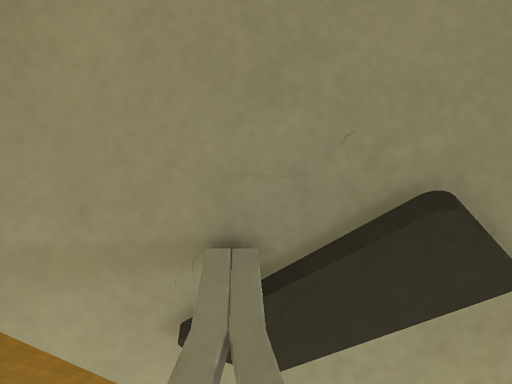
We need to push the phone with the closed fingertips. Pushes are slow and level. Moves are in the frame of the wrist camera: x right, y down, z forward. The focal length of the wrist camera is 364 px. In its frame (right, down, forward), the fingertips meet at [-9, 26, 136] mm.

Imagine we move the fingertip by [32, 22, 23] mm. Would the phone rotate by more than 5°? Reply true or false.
false

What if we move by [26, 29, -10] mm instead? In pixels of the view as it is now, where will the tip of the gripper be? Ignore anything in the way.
[306, 350]

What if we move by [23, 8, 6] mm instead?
[292, 277]

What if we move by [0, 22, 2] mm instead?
[232, 318]

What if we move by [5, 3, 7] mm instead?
[247, 266]
